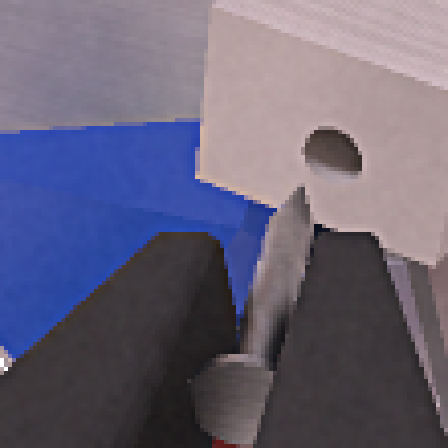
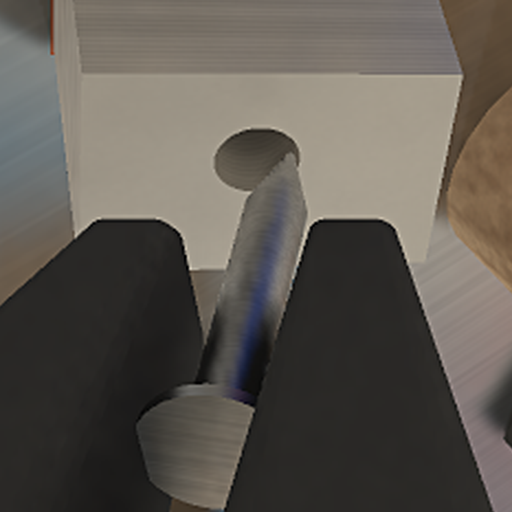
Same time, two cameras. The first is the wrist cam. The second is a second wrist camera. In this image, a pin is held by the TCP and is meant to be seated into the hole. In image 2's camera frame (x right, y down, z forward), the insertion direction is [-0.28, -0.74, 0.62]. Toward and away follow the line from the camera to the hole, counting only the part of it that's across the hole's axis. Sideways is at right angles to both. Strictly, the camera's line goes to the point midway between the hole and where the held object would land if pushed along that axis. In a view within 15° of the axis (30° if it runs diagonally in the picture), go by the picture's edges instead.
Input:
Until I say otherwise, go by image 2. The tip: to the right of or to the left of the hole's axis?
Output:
Right

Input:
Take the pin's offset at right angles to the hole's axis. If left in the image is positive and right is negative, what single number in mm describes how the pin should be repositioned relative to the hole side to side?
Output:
+2.5 mm

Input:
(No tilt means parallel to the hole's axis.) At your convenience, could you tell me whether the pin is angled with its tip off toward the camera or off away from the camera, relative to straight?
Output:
Away

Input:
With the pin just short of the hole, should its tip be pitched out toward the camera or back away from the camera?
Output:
Out toward the camera

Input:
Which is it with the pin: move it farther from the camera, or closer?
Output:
Move it farther from the camera, 2.4 mm.

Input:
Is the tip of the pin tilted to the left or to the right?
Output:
The tip is tilted to the right.

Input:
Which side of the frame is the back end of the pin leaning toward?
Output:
Left

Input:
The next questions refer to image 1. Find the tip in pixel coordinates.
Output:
(301, 187)

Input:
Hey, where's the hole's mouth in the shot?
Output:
(333, 157)

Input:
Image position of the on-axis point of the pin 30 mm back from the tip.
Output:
(249, 391)

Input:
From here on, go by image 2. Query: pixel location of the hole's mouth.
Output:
(257, 160)

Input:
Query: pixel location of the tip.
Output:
(290, 156)

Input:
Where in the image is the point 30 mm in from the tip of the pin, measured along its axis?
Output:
(218, 434)

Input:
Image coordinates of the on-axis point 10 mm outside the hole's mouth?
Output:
(276, 251)

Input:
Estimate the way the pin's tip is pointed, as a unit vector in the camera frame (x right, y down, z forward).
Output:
[0.00, -0.66, 0.75]

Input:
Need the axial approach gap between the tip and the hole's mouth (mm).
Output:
2.9 mm

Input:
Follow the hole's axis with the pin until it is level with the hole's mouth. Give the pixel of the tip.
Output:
(284, 131)

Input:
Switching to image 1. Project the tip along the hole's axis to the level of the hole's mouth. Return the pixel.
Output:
(313, 175)
